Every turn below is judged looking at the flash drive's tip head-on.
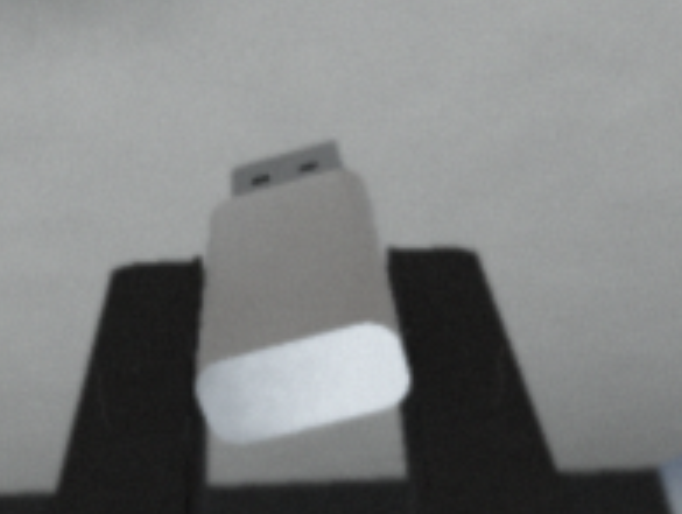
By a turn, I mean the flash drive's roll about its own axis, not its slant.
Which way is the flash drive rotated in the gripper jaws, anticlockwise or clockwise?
clockwise
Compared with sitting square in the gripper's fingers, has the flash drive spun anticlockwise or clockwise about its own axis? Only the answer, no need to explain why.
clockwise
